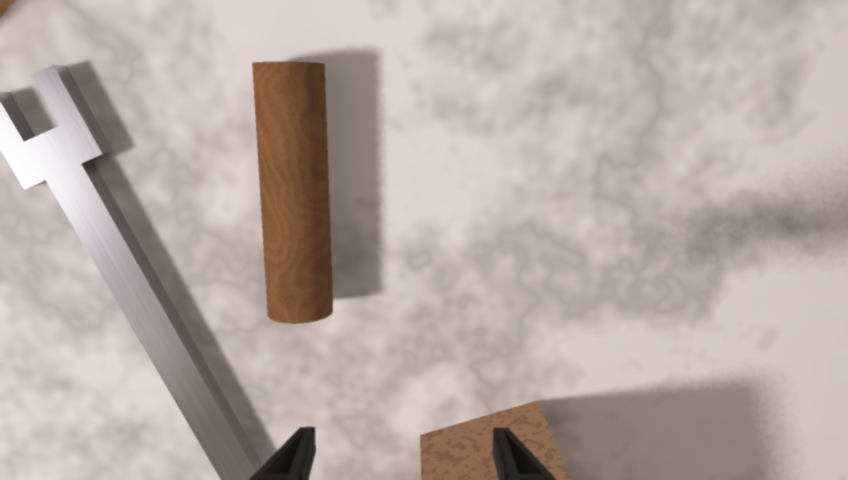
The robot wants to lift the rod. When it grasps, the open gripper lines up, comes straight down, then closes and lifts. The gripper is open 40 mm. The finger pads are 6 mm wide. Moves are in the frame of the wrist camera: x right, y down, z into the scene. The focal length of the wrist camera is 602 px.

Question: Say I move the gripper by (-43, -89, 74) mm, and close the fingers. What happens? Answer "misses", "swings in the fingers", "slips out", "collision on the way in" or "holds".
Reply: holds

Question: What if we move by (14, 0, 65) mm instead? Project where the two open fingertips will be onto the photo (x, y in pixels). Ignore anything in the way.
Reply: (391, 374) and (511, 375)

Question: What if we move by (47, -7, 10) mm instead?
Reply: (516, 395) and (679, 396)

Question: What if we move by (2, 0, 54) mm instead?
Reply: (353, 382) and (479, 383)

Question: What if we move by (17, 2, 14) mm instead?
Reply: (393, 427) and (554, 427)

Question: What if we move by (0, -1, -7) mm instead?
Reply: (307, 447) and (494, 447)

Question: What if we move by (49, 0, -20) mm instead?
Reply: (550, 473) and (755, 473)

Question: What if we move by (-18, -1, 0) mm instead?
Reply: (235, 433) and (413, 433)
